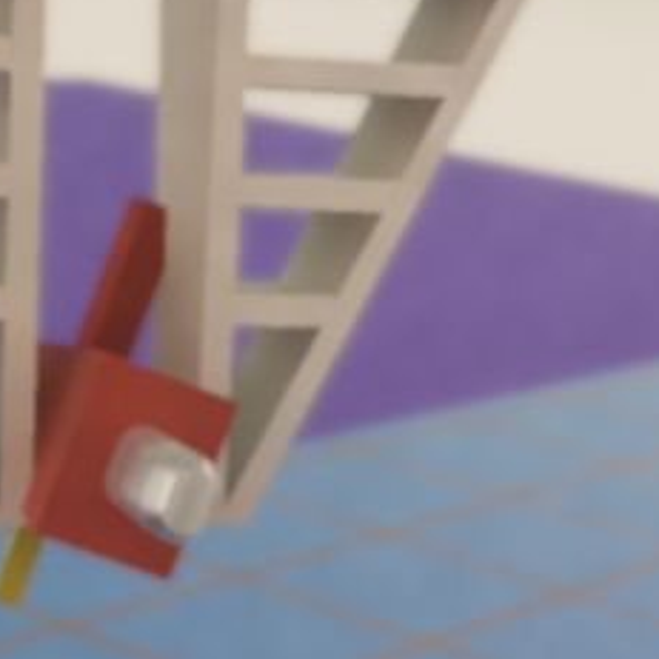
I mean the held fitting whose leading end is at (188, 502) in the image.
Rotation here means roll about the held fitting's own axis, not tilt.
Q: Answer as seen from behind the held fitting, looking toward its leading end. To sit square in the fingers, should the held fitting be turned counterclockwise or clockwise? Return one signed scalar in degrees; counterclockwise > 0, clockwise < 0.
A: -20
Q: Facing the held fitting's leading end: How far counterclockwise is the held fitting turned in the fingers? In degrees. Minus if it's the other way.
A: -20
